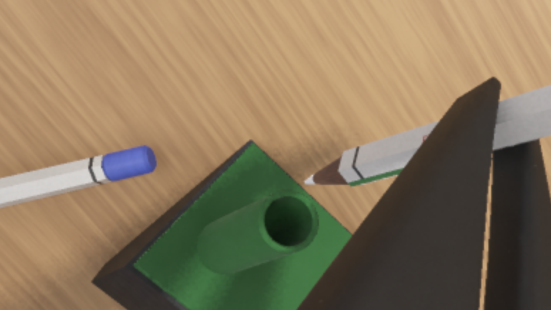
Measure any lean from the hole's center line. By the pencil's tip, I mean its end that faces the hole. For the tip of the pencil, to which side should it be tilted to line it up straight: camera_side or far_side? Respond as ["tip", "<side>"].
["tip", "far_side"]

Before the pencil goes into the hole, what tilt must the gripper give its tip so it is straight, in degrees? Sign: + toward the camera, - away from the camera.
-2°

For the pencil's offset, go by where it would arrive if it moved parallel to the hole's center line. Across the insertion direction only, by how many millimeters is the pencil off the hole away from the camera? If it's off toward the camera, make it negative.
-6.6 mm

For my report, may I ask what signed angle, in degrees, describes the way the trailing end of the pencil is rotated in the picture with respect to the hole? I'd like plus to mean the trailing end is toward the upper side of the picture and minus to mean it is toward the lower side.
-5°

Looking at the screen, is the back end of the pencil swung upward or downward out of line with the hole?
downward

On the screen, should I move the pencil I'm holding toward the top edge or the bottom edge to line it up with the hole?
bottom

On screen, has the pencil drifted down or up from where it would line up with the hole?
Up
